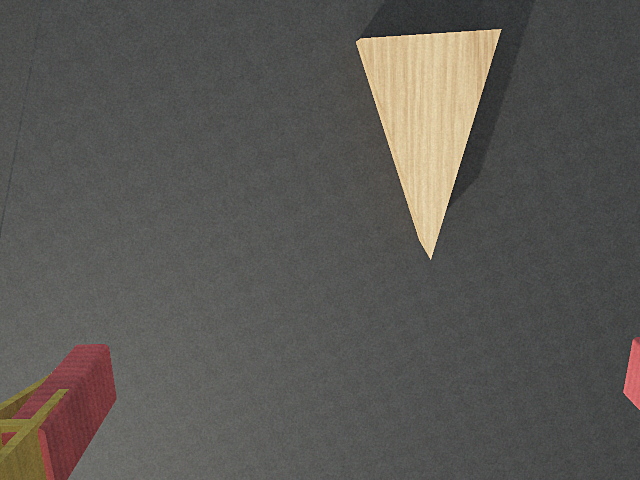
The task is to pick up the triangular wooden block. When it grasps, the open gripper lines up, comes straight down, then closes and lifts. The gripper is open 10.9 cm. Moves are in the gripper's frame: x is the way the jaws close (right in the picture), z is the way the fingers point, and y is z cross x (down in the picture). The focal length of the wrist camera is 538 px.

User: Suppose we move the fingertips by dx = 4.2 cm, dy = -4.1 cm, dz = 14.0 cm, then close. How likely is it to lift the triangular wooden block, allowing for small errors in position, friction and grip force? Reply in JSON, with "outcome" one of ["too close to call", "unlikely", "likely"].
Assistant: {"outcome": "too close to call"}

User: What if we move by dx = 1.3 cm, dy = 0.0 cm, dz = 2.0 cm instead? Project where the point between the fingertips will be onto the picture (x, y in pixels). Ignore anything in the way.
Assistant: (414, 324)

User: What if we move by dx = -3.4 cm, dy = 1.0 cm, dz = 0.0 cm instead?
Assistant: (213, 409)

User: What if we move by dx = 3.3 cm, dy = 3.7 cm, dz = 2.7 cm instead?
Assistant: (477, 431)

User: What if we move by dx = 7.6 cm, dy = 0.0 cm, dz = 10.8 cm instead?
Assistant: (534, 224)

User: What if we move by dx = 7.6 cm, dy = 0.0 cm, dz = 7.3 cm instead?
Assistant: (571, 251)
